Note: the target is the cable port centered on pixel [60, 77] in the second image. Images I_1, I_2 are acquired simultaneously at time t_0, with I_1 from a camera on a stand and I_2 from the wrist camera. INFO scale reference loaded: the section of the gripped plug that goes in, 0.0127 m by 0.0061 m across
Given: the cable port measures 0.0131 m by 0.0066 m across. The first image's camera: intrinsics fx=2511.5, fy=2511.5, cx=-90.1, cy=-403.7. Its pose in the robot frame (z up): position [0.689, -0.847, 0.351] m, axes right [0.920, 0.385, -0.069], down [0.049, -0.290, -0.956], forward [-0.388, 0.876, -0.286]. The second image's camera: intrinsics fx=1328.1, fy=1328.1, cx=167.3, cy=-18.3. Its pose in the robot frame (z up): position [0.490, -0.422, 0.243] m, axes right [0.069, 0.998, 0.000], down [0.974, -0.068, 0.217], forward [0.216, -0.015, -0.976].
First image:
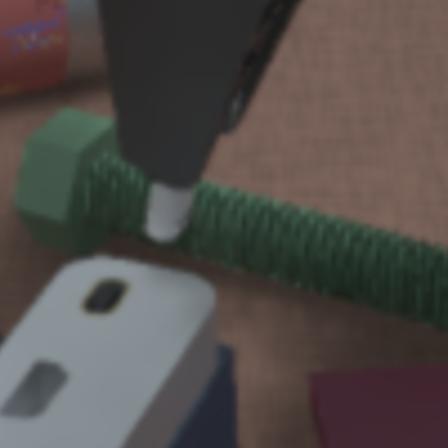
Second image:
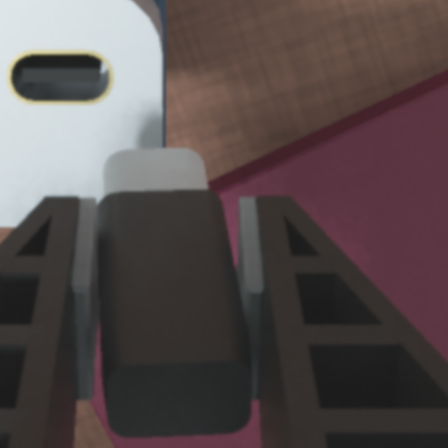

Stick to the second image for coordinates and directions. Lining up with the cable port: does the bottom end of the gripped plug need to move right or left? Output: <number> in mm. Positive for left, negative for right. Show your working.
Tip at x=153, y=169, cable port at x=60, y=77
Gap along the axis ≈ 10.8 mm
Pushed straight in, it lands at x=154, y=140
Its miss has a component of 102.1 px right
Scale that way ≈ 7.59 px/mm
Offset = 102.1 / 7.59 = 13.5 mm
Final answer: +13.5
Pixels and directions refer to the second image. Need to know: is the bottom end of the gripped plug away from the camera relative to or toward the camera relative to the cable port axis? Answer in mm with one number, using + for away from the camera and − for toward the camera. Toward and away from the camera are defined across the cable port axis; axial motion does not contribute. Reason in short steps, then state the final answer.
The second image: tip at x=153, y=169, cable port at x=60, y=77
The first image: tip at x=167, y=224, cable port at x=105, y=296
Let g be the gap along the axis, d the offset away from the second image's camera, and s the offset to the right in the second image
s ≈ 13.5 mm
In the second image it looks 8.0 mm out along the axis: 0.3 g + 0.95 d - 0.12 s = 8.0
In the first image it looks 13.3 mm out along the axis: 0.84 g - 0.29 d + 0.45 s = 13.3
Solving: g = 10.9 mm, d = 6.7 mm
Final answer: +6.7
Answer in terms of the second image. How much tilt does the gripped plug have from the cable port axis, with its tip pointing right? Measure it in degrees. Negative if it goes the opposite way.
-5
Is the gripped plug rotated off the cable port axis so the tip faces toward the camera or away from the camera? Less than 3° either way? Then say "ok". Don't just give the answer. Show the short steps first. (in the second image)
If it were straight, the gripped plug would be seen about 21° from end-on
It's seen about 31° from end-on
Its back end leans 31 - 21 = 10° away from the camera, so its tip points toward the camera
Final answer: Toward
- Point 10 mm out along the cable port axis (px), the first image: x=103, y=251
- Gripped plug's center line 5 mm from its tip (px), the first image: x=171, y=202
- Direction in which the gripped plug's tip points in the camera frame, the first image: [-0.12, 0.95, 0.30]
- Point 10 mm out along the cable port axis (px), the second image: x=53, y=100
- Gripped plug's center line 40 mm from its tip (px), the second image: x=177, y=381
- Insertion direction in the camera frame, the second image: [0.00, -0.22, 0.98]
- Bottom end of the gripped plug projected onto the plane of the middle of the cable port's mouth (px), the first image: x=169, y=272
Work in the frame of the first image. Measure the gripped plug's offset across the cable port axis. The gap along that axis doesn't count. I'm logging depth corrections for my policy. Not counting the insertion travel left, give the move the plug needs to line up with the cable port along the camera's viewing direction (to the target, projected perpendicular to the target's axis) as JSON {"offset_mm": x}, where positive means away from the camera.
{"offset_mm": -7.9}
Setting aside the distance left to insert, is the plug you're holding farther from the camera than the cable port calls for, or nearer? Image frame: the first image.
Farther
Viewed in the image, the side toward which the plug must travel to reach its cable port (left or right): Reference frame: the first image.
Left
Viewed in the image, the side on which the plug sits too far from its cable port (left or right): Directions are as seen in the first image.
Right
